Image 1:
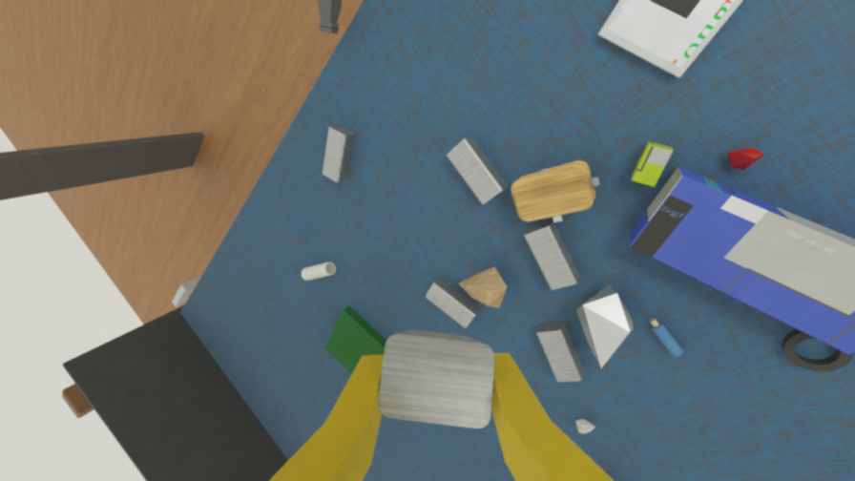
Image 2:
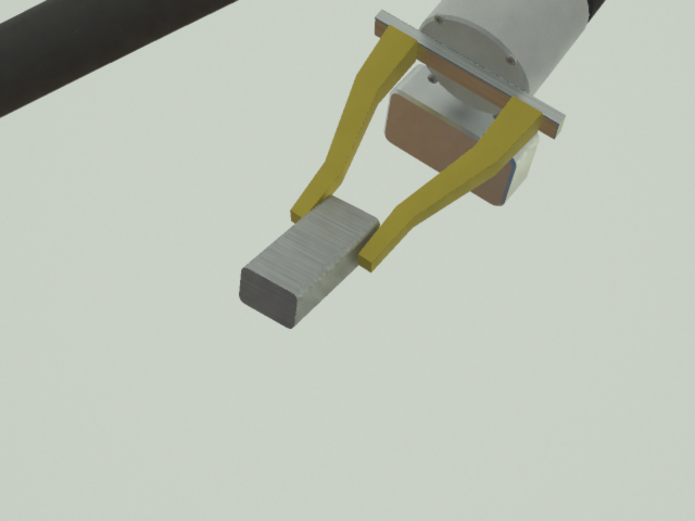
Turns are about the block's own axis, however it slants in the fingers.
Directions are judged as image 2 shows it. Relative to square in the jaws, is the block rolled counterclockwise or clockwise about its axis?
Counterclockwise
